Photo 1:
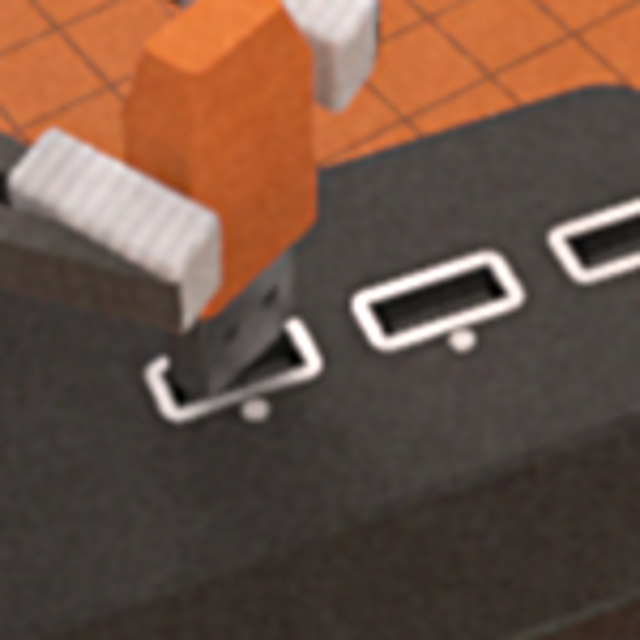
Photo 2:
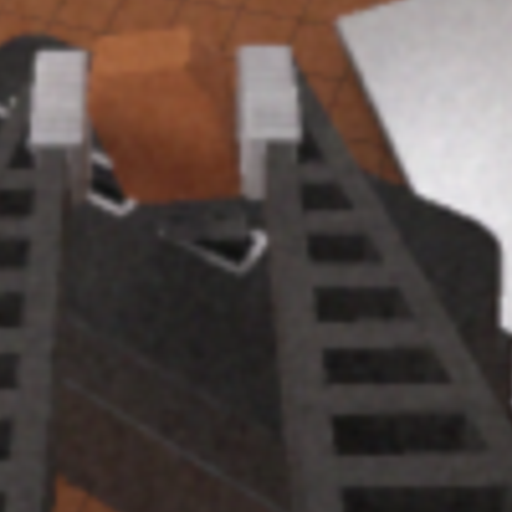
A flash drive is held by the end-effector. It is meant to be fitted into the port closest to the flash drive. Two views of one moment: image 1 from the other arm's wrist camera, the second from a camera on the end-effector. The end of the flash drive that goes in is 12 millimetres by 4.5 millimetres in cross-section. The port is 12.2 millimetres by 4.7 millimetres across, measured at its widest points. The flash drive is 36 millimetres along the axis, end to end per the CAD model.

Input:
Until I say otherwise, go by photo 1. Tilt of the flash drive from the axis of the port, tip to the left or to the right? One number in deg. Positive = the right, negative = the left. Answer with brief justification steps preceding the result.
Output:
Tip at [232, 350]
30 mm back along its center line: [218, 86]
If it were straight, that would be at [211, 99]
The difference has a component of 8.1 px to the right
At about 13.08 px/mm, that's 8.1 / 13.08 = 0.6 mm
Its upper end leans asin(0.6 / 30) = 1° that way, so its tip points to the left
Answer: -1
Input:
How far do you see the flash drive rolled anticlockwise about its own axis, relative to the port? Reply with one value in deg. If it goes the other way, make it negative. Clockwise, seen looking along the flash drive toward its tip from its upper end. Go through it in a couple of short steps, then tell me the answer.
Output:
Across its tip, its midline runs from [211, 338] to [252, 361]
Matched to the port, that would run from [222, 332] to [241, 368]
So it's rolled about 30° anticlockwise
Answer: +30
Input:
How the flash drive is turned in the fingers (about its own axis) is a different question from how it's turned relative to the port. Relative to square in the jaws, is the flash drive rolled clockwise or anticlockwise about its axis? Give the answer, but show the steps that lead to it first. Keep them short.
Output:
Across its tip, its midline runs from [211, 338] to [252, 361]
Square in the fingers, that would run from [210, 340] to [254, 360]
So it's rolled about 5° clockwise
Answer: clockwise
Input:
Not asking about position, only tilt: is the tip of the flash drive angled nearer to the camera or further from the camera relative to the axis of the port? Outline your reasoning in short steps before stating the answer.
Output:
If it were straight, the flash drive would be seen about 40° from end-on
It's seen about 42° from end-on
Its upper end leans 42 - 40 = 2° further from the camera, so its tip points nearer to the camera
Answer: nearer
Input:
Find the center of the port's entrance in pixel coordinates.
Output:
[234, 368]
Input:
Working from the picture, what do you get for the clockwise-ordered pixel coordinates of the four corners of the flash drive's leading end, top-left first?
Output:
[166, 380], [254, 297], [295, 320], [208, 404]
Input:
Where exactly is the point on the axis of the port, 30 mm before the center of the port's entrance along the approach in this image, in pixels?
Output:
[213, 122]
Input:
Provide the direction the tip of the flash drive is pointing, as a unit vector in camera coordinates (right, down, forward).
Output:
[-0.01, 0.71, 0.70]
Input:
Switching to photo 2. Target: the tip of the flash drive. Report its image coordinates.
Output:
[208, 225]
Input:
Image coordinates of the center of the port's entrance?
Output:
[211, 234]
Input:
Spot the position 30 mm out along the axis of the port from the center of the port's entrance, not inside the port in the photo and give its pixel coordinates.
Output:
[171, 95]
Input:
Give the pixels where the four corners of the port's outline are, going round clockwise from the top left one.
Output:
[183, 203], [259, 240], [240, 267], [164, 229]
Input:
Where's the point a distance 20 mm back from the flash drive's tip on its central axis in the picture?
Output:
[174, 137]
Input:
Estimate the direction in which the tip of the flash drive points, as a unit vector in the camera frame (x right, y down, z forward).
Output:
[0.25, 0.59, 0.77]
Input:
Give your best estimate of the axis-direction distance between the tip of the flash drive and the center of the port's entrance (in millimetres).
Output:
2.5
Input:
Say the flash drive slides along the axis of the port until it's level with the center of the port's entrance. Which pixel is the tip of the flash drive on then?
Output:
[211, 235]
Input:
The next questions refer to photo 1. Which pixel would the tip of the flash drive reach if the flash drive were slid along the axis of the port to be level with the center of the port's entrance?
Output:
[233, 368]
